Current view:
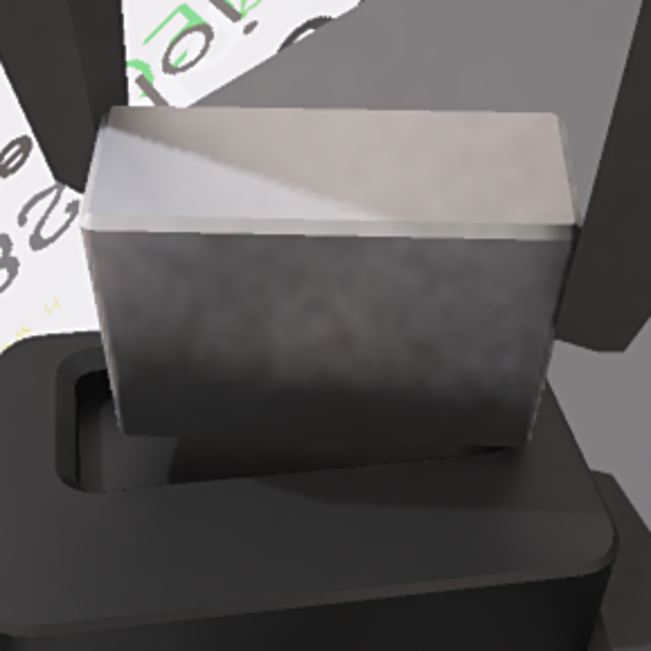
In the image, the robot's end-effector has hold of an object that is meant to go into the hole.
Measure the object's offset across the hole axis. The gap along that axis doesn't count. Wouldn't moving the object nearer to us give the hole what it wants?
Yes

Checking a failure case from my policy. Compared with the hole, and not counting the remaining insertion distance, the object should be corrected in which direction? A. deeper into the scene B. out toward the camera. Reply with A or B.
B

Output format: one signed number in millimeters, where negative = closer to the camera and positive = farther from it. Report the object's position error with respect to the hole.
0.9

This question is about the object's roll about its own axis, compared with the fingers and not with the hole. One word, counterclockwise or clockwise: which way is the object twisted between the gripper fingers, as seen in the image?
counterclockwise

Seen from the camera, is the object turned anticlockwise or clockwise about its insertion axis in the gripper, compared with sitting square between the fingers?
Anticlockwise

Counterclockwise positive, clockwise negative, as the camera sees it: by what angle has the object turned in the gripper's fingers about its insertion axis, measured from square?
21°

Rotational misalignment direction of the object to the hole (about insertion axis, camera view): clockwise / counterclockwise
clockwise

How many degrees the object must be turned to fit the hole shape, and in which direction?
11° counterclockwise

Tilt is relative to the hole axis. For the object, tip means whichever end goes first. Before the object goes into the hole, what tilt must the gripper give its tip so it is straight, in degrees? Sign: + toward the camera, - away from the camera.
+8°

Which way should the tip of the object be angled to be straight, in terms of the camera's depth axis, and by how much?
Toward the camera, 8°

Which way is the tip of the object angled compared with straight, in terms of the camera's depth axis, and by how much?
Away from the camera, 8°

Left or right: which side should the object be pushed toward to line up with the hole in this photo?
left
